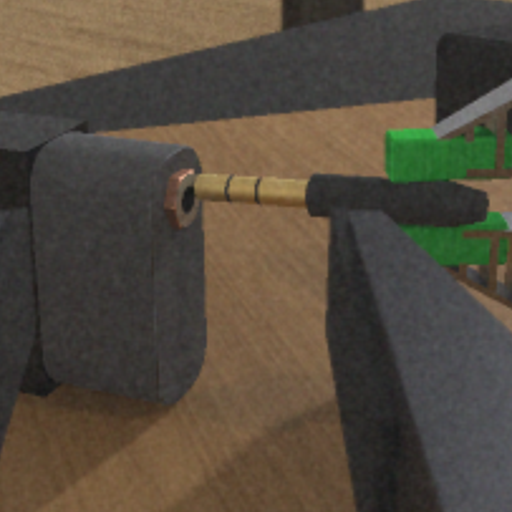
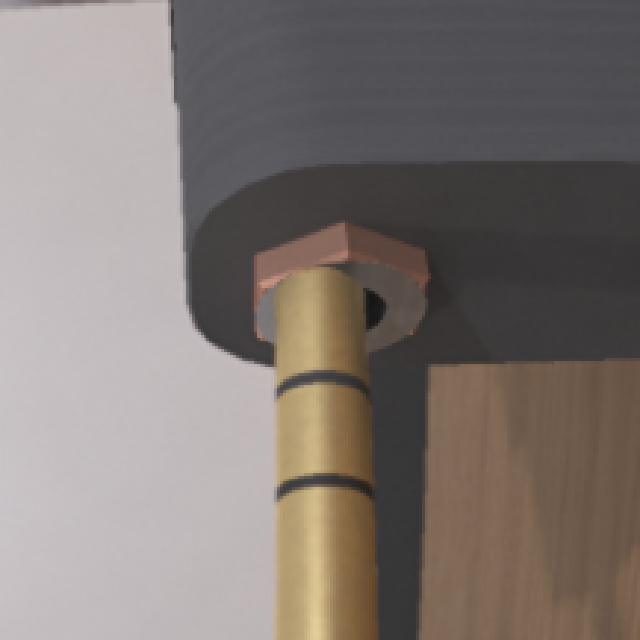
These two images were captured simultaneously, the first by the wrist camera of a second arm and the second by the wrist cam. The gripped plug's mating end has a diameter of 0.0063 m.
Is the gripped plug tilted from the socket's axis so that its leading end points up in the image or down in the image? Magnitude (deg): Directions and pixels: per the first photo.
3° down
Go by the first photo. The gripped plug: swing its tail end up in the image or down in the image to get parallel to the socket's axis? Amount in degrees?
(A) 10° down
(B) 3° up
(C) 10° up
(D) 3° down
D
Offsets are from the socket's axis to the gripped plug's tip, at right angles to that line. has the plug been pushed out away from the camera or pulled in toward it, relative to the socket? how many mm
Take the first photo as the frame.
pushed out away from the camera, 3.1 mm
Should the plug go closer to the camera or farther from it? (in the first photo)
Closer
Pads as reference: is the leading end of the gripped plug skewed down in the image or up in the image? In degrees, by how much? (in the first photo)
4° down
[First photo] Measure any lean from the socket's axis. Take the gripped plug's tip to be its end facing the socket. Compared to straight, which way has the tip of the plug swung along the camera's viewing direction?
Away from the camera
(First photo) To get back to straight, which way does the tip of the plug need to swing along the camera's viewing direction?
Toward the camera
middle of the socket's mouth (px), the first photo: (188, 199)
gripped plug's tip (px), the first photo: (196, 186)
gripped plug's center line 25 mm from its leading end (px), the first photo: (293, 193)
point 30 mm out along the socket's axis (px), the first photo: (307, 215)
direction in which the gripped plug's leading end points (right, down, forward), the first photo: [-0.90, -0.07, 0.44]
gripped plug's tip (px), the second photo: (319, 284)
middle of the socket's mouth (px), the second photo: (341, 312)
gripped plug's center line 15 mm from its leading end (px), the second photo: (323, 473)
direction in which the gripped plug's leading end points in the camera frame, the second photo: [0.04, -0.89, 0.45]
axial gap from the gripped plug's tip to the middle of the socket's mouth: 0.3 mm
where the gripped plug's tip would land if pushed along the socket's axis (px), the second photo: (318, 281)
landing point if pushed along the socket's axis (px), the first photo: (195, 186)
